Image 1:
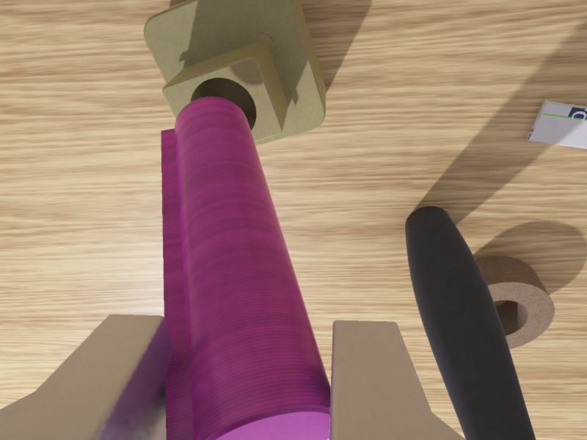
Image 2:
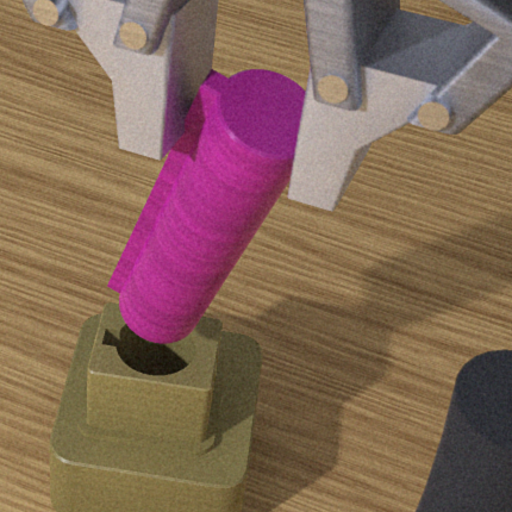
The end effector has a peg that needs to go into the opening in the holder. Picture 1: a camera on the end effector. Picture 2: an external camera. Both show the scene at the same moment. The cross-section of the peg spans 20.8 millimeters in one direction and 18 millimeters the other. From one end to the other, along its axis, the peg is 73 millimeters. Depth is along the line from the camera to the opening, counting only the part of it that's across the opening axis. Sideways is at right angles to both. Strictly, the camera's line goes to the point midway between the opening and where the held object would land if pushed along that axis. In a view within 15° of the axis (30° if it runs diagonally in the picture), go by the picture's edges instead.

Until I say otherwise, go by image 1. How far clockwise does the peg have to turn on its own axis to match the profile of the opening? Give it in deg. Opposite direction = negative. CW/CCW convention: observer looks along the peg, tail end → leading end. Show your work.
Across its leading end, its midline runs from (171, 136) to (251, 122)
Matched to the opening, that would run from (175, 144) to (249, 113)
So it's rolled about 15° clockwise
Final answer: -15

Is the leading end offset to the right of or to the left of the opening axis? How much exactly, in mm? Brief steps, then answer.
Leading end at (212, 129), opening at (223, 111)
Gap along the axis ≈ 12.3 mm
Pushed straight in, it lands at (222, 111)
Its miss has a component of 0.2 px left
Scale that way ≈ 3.83 px/mm
Offset = 0.2 / 3.83 = 0.1 mm
Final answer: 0.1 mm left
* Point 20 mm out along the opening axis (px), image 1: (204, 142)
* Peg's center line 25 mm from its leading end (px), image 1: (224, 193)
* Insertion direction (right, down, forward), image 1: [0.06, -0.57, 0.82]
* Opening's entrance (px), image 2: (156, 344)
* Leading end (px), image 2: (159, 306)
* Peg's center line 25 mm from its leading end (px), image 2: (190, 251)
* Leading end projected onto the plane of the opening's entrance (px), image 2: (156, 344)

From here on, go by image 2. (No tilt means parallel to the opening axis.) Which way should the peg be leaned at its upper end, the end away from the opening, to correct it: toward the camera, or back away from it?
Back away from it

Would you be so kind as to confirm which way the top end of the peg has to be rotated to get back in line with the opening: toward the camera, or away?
Away
